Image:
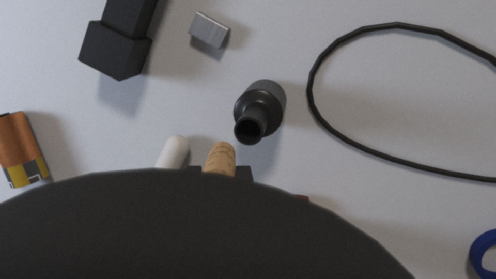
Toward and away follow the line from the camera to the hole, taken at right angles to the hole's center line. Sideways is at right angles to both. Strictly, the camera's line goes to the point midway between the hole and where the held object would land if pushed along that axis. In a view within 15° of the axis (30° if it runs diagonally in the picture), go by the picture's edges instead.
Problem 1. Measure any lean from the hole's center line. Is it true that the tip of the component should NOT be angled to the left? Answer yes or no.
yes

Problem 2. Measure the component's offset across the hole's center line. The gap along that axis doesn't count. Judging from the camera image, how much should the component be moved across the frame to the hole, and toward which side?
4.8 mm toward the right

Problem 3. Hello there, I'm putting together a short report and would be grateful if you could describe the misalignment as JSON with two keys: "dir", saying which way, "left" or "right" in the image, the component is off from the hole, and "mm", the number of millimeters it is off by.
{"dir": "left", "mm": 4.8}
